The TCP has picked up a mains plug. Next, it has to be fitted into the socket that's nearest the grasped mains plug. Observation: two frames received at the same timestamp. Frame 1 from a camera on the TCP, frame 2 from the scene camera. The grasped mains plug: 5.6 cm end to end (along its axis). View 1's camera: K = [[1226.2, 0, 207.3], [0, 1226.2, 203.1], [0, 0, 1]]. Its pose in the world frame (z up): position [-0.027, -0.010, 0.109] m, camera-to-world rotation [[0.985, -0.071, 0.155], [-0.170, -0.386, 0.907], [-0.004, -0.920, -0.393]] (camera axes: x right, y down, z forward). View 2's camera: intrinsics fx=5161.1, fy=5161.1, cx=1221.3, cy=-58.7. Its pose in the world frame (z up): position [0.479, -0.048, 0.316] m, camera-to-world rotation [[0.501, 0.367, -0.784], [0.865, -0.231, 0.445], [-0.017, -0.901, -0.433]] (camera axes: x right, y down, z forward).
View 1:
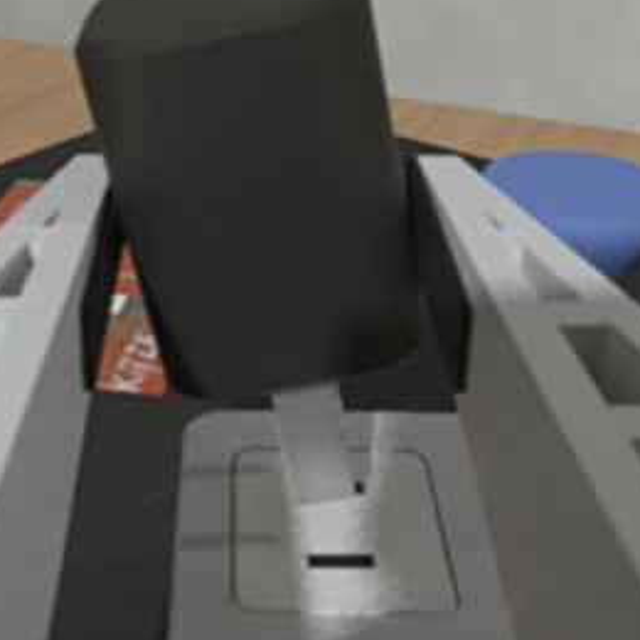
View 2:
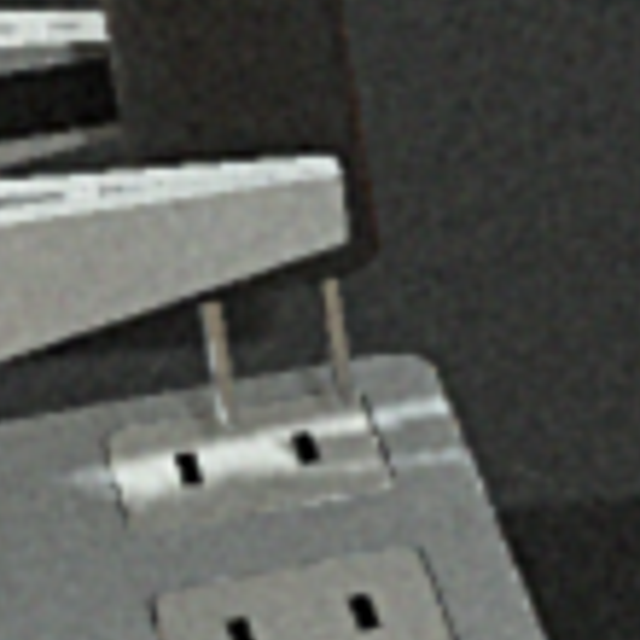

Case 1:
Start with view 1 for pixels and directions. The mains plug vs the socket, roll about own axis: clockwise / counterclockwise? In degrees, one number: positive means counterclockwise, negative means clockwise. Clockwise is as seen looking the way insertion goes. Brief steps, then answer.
Across its tip, its midline runs from (296, 468) to (351, 459)
Matched to the socket, that would run from (296, 468) to (351, 459)
So it's rolled about 0°
Final answer: 0
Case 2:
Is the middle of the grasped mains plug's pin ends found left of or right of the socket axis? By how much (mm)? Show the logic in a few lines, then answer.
Tip at (323, 464), socket at (336, 523)
Gap along the axis ≈ 4.4 mm
Pushed straight in, it lands at (322, 495)
Its miss has a component of 15.4 px left
Scale that way ≈ 8.92 px/mm
Offset = 15.4 / 8.92 = 1.7 mm
Final answer: 1.7 mm left
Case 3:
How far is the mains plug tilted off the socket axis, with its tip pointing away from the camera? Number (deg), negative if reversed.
2
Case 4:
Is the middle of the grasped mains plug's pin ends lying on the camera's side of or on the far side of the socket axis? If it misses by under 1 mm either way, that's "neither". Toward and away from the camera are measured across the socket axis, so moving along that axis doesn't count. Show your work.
View 1: tip at (323, 464), socket at (336, 523)
View 2: tip at (287, 410), socket at (247, 458)
Let g be the gap along the axis, d the offset away from view 1's camera, and s the offset to the right in view 1
s ≈ -1.7 mm
In view 1 it looks 6.4 mm out along the axis: 0.79 g + 0.61 d = 6.4
In view 2 it looks 4.8 mm across the axis (right is positive): 1.0 d + 0.01 s = 4.8
Solving: g = 4.4 mm, d = 4.8 mm
Final answer: far side
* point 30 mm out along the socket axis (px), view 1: (347, 281)
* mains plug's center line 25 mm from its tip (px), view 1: (280, 272)
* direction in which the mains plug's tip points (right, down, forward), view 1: [0.22, 0.89, 0.40]
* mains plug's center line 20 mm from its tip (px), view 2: (259, 236)
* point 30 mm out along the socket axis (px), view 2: (219, 216)
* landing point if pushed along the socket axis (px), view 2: (290, 444)
